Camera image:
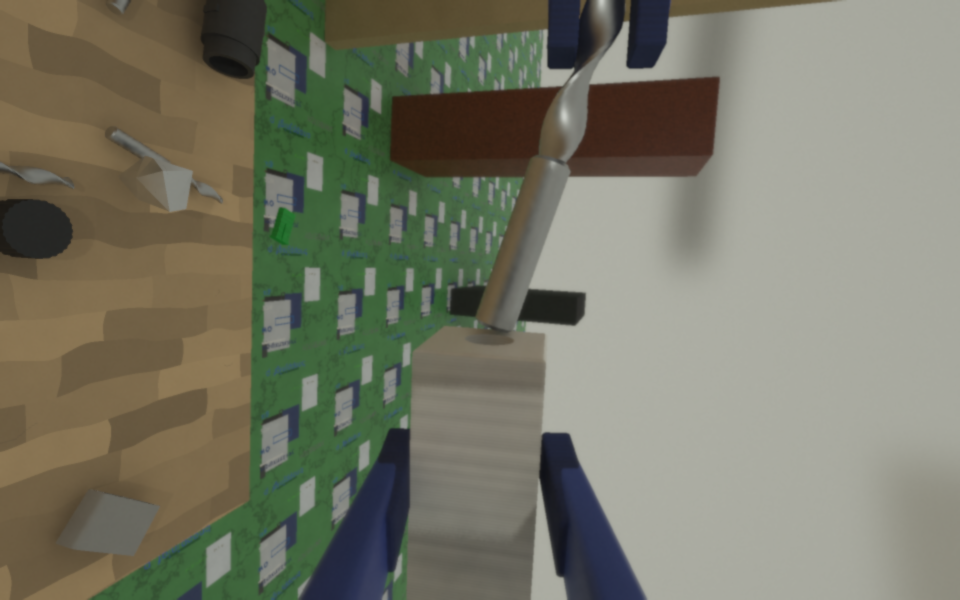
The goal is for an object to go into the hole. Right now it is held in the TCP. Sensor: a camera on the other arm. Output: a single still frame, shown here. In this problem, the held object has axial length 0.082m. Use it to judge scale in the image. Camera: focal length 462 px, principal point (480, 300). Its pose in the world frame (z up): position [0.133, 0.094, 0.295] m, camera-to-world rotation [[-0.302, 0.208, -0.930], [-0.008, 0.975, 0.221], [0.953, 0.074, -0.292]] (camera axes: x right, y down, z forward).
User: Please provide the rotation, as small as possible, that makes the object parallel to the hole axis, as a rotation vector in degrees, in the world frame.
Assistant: [16, -1, 6]
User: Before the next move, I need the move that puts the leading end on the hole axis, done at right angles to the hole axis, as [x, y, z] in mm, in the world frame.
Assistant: [7.3, -0.7, 1.4]
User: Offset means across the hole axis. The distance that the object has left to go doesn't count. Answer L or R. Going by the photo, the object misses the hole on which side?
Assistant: R
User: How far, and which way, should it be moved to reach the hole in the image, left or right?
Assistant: 1 mm left
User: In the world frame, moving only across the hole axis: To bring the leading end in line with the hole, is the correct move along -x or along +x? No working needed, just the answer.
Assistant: +x
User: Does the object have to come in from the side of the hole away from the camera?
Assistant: Yes
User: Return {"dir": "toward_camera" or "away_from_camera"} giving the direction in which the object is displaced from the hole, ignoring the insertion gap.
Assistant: {"dir": "away_from_camera"}
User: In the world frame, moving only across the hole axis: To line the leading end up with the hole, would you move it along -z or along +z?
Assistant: +z
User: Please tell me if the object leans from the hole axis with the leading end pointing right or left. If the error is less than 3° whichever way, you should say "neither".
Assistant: Left
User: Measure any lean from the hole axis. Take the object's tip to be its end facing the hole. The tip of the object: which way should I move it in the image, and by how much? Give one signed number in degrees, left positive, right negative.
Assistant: -17°
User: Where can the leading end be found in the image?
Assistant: (493, 326)
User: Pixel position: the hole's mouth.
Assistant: (489, 339)
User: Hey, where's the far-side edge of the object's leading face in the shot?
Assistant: (493, 324)
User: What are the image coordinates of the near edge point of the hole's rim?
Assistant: (489, 345)
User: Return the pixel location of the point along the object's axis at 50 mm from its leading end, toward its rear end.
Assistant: (573, 98)
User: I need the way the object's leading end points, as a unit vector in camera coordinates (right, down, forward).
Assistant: [-0.33, 0.94, 0.12]
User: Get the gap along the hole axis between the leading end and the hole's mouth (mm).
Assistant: 1 mm
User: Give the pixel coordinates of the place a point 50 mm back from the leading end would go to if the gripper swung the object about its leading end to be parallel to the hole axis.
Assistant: (504, 84)
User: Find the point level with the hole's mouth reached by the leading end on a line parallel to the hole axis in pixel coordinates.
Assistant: (492, 332)
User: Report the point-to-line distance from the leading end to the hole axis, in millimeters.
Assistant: 7 mm
